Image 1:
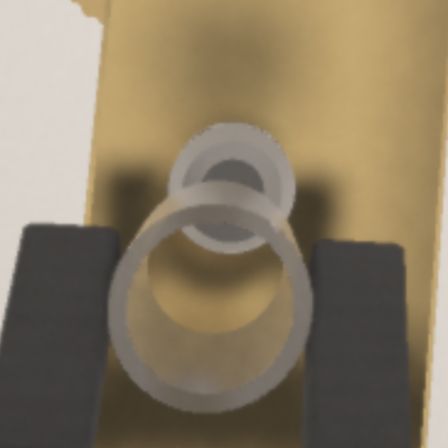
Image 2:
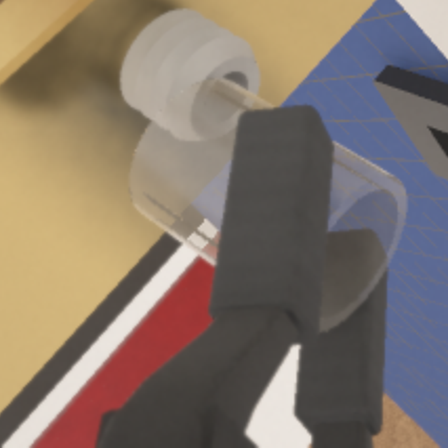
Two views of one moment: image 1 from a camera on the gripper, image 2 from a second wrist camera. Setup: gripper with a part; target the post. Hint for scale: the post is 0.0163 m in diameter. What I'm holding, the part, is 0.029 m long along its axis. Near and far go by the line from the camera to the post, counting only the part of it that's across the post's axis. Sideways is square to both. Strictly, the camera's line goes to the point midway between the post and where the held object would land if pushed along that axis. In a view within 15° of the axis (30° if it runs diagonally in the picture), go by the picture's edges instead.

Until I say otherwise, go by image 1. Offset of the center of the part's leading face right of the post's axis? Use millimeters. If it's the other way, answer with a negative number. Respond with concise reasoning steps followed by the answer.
Leading end at (215, 263), post at (232, 191)
Gap along the axis ≈ 2.4 mm
Pushed straight on, it lands at (216, 260)
Its miss has a component of 15.1 px left
Scale that way ≈ 7.94 px/mm
Offset = 15.1 / 7.94 = 1.9 mm
So: -1.9
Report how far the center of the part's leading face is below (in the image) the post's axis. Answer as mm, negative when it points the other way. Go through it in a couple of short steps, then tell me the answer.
Leading end at (215, 263), post at (232, 191)
Gap along the axis ≈ 2.4 mm
Pushed straight on, it lands at (216, 260)
Its miss has a component of 68.7 px down in the image
Scale that way ≈ 8.03 px/mm
Offset = 68.7 / 8.03 = 8.6 mm
So: 8.6
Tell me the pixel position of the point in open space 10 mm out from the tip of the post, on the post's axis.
(231, 201)
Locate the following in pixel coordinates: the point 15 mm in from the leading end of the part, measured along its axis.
(213, 283)
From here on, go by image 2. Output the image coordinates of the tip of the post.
(226, 97)
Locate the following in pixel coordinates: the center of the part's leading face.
(190, 147)
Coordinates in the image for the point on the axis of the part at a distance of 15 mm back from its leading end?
(269, 199)
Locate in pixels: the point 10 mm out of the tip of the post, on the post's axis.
(276, 129)
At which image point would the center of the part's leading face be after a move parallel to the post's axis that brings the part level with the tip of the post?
(178, 139)
